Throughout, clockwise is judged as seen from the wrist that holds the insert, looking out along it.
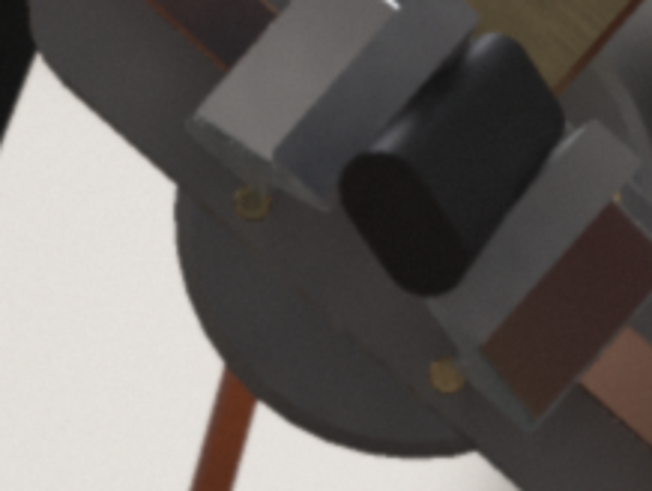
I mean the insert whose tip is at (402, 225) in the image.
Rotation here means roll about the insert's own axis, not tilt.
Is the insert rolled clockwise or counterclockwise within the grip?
Counterclockwise
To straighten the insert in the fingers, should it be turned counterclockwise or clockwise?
Clockwise
